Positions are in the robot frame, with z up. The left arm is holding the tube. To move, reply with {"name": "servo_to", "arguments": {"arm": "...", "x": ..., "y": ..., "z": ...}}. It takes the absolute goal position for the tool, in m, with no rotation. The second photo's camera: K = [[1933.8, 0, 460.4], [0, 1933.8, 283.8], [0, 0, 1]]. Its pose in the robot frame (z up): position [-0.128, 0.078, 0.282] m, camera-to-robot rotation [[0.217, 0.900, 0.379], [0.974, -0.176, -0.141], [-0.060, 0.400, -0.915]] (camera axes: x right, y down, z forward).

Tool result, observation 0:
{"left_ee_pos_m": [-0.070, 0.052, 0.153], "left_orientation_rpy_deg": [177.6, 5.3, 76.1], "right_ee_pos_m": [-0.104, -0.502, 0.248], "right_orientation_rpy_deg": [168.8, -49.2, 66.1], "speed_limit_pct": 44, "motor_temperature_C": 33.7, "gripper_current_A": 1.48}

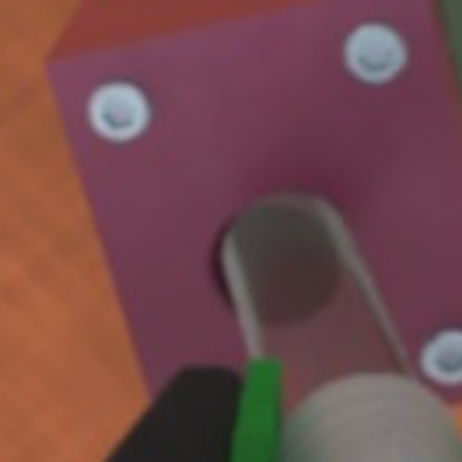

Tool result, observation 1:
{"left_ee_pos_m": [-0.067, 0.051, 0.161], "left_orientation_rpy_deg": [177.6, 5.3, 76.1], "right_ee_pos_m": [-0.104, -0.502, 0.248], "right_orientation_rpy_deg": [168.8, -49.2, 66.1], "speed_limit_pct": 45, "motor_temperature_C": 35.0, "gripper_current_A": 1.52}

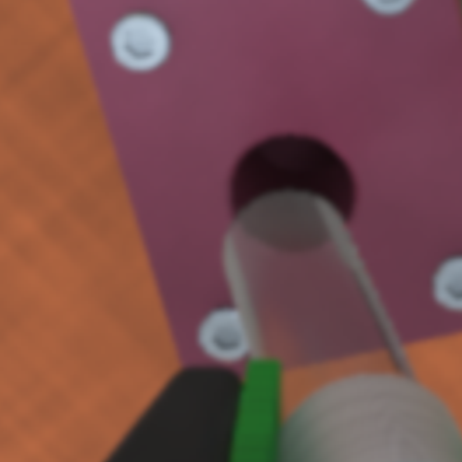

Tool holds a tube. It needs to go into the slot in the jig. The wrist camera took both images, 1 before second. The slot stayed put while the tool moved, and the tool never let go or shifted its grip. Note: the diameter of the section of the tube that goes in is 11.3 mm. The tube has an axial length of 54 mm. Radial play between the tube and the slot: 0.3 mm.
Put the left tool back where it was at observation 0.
{"name": "servo_to", "arguments": {"arm": "left", "x": -0.070, "y": 0.052, "z": 0.153}}

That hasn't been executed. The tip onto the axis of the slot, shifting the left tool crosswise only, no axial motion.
{"name": "servo_to", "arguments": {"arm": "left", "x": -0.067, "y": 0.051, "z": 0.161}}

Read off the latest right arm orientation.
[168.8, -49.2, 66.1]
